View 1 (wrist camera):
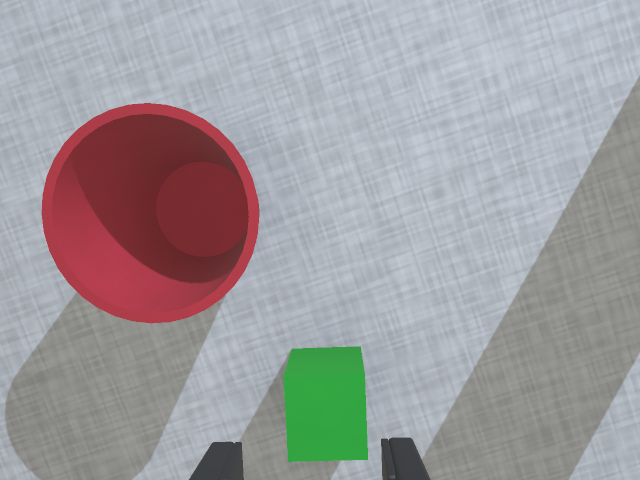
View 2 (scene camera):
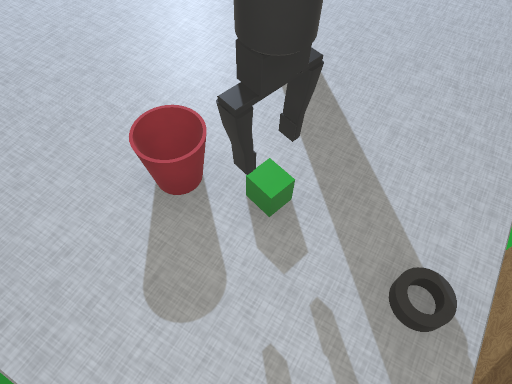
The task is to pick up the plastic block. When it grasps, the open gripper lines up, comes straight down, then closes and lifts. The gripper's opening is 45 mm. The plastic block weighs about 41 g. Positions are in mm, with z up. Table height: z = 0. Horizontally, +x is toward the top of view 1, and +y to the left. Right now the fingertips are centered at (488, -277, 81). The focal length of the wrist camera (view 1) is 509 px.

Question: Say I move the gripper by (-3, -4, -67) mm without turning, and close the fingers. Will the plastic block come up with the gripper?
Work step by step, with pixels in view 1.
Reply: Open fingertips: (278, 397) and (376, 394)
Their height above the table: 15 mm
Way in: clear.
The fingers overlap it by 23 mm from their tips.
Width at the pads: 32 mm
Once gripped, the pads press on it head-on.
Weight: about 41 g
Center of mass: (326, 399), 1 mm horizontally from the middle of where it's gripped
The pads can hold that.
Answer: Yes.
